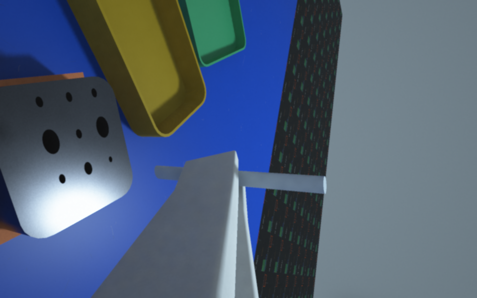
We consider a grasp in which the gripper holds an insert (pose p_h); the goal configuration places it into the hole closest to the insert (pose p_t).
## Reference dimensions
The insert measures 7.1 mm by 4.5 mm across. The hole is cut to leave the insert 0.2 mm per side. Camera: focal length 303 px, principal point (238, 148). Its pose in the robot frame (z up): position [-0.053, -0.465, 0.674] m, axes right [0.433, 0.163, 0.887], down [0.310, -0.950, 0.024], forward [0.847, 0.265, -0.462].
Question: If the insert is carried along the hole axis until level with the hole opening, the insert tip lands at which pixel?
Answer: (84, 166)
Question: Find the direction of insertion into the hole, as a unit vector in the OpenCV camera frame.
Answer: [-0.89, -0.02, 0.46]
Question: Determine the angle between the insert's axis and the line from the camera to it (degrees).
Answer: 48 deg
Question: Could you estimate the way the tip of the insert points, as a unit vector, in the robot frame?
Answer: [0.00, 0.00, -1.00]
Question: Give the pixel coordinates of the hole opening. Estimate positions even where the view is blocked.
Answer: (88, 168)
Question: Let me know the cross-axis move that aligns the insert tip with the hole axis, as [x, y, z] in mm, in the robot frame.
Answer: [2.9, -0.3, 0.0]
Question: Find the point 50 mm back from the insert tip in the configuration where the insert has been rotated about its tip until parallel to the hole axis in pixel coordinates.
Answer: (253, 179)
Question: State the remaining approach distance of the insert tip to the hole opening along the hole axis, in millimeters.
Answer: 54.3 mm
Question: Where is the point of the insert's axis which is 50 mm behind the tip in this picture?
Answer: (253, 179)
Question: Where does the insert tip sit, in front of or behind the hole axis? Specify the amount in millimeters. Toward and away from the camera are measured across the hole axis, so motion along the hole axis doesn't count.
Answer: In front, 2.8 mm
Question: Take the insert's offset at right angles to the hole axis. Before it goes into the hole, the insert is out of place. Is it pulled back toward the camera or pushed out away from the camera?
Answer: Pulled back
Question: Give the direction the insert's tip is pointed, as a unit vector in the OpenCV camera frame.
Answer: [-0.89, -0.02, 0.46]
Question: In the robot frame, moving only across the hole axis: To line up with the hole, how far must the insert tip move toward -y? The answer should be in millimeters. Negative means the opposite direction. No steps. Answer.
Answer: 0.3
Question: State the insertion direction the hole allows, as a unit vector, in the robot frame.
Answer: [0.00, 0.00, -1.00]
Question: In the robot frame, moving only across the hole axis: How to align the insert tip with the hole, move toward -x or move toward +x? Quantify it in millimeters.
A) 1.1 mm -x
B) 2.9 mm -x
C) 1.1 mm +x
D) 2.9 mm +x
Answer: D
